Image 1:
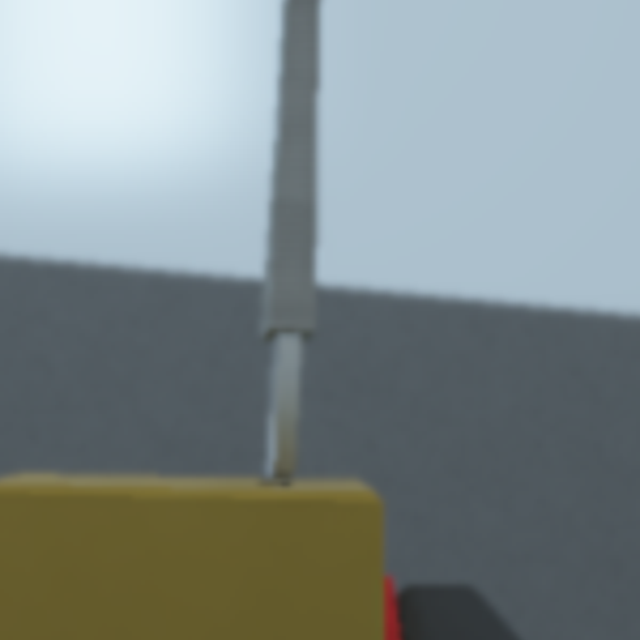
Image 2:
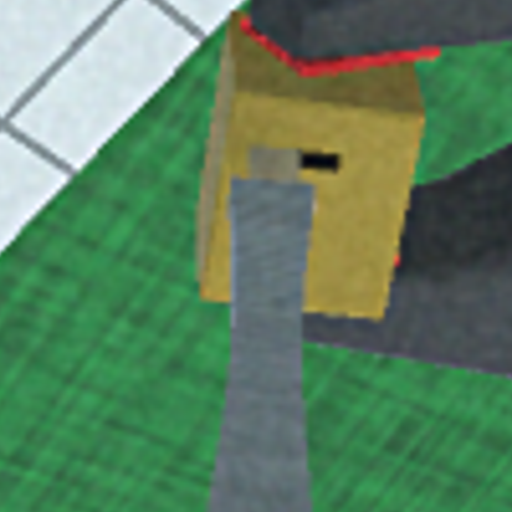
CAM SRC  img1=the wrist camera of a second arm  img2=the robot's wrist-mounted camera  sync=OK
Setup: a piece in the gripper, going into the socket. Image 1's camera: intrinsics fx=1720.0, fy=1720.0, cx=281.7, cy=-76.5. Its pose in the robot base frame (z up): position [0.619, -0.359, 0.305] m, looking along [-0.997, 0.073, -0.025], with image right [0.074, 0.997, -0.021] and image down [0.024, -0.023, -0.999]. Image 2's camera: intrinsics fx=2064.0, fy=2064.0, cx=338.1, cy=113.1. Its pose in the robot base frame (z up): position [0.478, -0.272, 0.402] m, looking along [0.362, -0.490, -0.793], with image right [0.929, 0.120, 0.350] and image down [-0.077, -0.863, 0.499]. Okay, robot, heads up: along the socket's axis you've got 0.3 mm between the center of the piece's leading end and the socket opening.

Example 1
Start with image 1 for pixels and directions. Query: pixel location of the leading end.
(280, 476)

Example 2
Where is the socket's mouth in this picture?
(274, 483)

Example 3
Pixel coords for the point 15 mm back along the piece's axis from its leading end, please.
(293, 186)

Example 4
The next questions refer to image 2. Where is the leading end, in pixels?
(273, 153)

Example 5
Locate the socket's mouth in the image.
(312, 160)

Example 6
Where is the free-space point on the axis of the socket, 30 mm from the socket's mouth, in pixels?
(337, 375)

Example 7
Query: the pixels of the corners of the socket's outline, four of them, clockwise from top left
(286, 147), (341, 154), (338, 173), (283, 166)

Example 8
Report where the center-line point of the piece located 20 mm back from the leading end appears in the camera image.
(268, 279)

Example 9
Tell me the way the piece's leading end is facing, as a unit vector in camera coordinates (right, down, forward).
[-0.01, -0.41, 0.91]

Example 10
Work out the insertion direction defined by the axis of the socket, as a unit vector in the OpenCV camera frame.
[-0.06, -0.44, 0.89]

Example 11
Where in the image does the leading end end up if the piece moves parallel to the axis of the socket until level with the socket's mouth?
(273, 152)

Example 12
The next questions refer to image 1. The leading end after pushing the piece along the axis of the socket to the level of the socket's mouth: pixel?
(280, 481)

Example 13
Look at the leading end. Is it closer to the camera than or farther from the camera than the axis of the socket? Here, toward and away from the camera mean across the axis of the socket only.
Farther

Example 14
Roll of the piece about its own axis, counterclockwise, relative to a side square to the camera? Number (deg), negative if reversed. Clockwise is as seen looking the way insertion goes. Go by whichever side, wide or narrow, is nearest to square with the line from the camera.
5

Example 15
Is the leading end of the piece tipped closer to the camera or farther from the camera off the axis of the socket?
Closer

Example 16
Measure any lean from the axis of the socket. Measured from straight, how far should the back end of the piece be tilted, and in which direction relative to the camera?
3°, toward the camera

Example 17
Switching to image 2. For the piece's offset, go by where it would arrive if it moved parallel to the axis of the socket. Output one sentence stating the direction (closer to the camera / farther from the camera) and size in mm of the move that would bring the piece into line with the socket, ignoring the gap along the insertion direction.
Move it 1 mm farther from the camera.

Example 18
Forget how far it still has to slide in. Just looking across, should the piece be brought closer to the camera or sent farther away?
farther away
